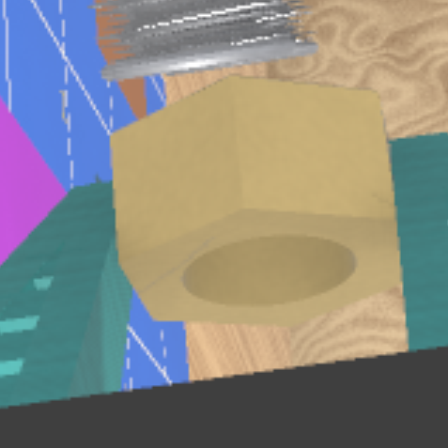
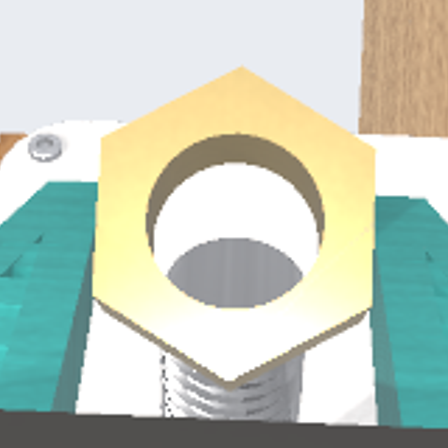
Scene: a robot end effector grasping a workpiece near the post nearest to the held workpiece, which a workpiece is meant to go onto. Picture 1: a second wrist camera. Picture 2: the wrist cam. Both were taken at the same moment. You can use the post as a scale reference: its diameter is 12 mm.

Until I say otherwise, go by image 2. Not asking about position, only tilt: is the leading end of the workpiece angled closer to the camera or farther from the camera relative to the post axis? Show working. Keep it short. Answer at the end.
Leading end at [235, 244]
10 mm back along its center line: [235, 221]
If it were straight, that would be at [240, 155]
The difference has a component of 53.6 px closer to the camera
At about 10.82 px/mm, that's 53.6 / 10.82 = 5.0 mm
Its rear end leans asin(5.0 / 10) = 30° that way, so its leading end points farther from the camera
So: Farther

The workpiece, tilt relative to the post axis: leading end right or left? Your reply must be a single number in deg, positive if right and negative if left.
1
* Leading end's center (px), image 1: [255, 144]
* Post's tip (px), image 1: [241, 65]
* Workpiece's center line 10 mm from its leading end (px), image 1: [269, 269]
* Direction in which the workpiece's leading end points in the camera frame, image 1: [-0.11, -0.90, 0.43]
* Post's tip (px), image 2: [235, 292]
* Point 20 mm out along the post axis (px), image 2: [244, 116]
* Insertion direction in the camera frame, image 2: [-0.05, 0.64, 0.77]
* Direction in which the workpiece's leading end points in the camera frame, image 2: [-0.02, 0.17, 0.98]
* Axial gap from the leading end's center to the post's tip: 5.9 mm
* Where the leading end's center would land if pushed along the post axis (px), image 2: [233, 291]
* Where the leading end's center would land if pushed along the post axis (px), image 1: [243, 64]

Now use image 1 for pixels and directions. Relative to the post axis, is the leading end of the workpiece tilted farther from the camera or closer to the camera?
Farther

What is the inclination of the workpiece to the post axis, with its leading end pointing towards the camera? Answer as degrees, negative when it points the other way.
-30
